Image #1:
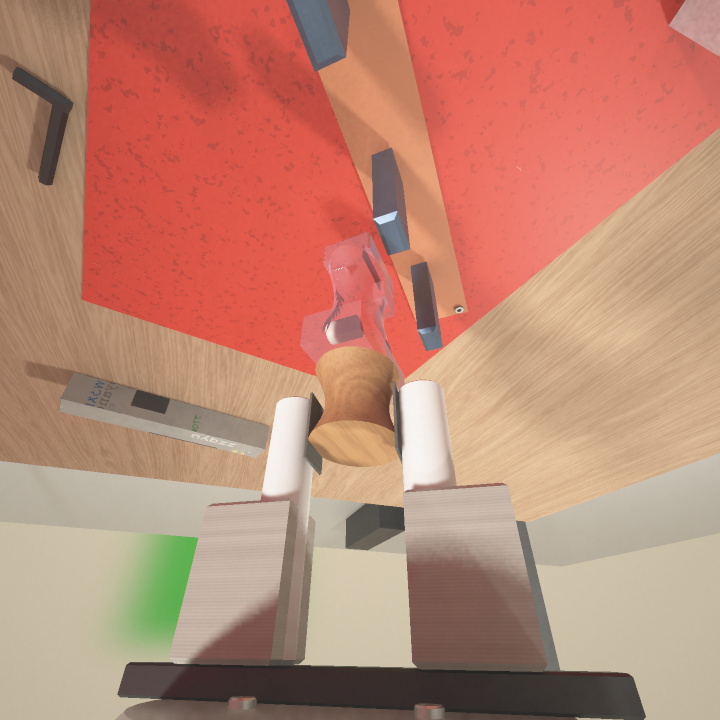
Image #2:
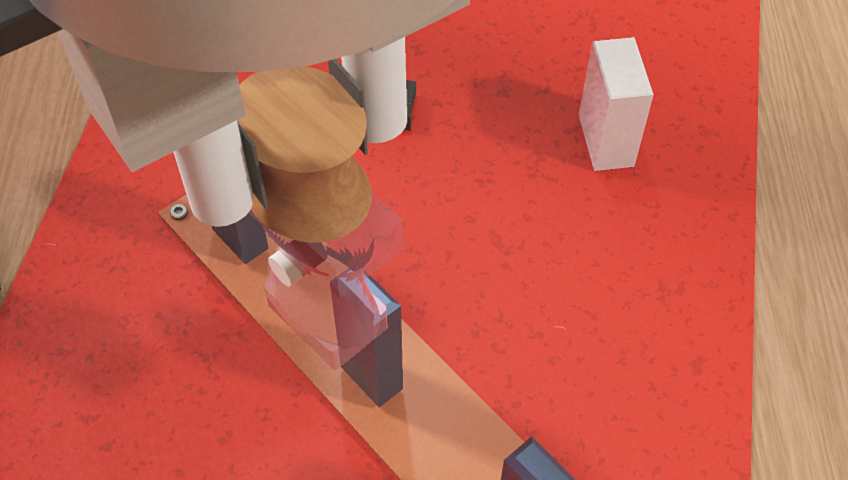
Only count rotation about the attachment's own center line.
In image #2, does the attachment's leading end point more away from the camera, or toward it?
away

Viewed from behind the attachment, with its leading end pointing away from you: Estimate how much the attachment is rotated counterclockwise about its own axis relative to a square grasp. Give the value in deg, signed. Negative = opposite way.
9

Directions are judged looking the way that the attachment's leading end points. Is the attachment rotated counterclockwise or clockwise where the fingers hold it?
counterclockwise

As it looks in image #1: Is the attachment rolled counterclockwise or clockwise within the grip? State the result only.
counterclockwise

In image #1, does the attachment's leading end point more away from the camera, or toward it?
away
